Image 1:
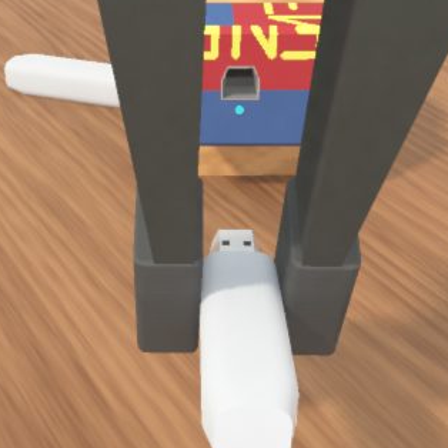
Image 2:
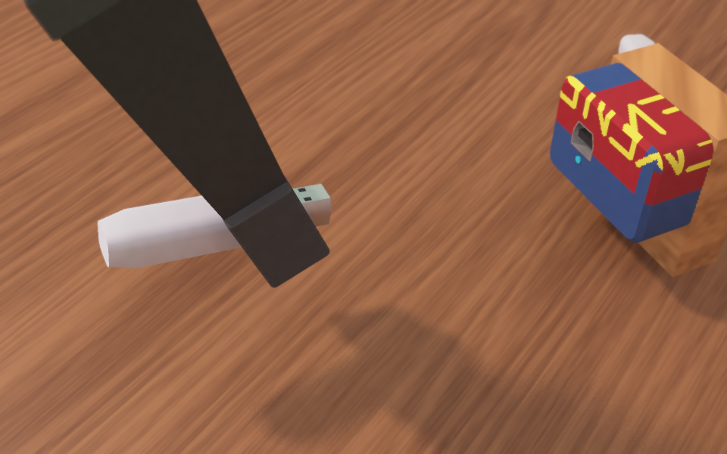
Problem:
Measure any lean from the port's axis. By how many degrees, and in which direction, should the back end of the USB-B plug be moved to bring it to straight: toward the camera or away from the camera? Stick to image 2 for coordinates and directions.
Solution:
5°, away from the camera
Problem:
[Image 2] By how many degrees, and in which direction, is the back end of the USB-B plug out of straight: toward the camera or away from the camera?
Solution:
5°, toward the camera
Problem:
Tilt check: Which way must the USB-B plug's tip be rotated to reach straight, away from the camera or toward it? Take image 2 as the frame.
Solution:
The tip must be rotated 5° toward the camera.
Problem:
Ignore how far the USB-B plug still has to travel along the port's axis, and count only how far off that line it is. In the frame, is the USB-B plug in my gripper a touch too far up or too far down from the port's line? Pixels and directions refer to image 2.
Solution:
up
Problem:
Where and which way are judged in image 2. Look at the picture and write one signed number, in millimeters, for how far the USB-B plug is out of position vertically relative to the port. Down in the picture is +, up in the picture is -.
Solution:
-3.9 mm
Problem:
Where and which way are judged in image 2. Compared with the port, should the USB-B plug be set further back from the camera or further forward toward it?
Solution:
Further forward
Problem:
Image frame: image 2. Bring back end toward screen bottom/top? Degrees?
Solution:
Toward screen bottom, 6°
